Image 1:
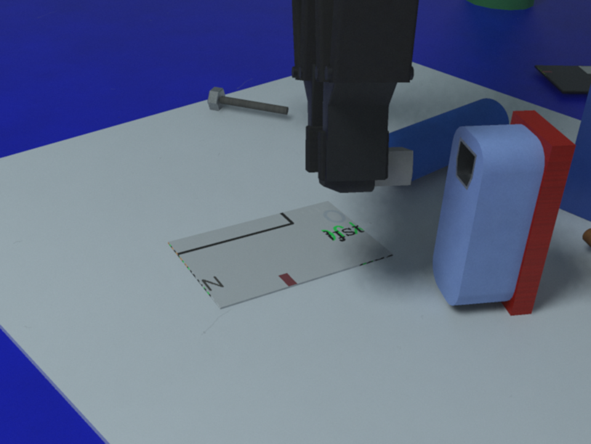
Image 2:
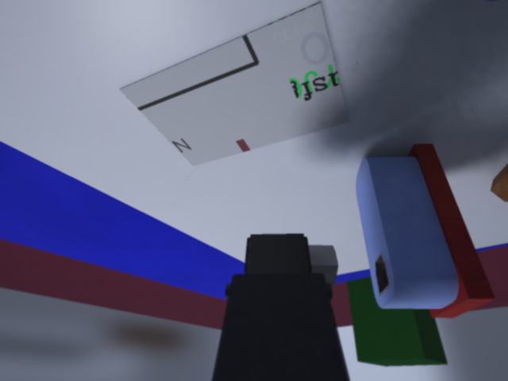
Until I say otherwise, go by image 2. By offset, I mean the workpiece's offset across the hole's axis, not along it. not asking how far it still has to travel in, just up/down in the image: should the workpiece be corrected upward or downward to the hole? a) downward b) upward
a

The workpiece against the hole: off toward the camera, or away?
toward the camera

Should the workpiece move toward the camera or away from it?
away
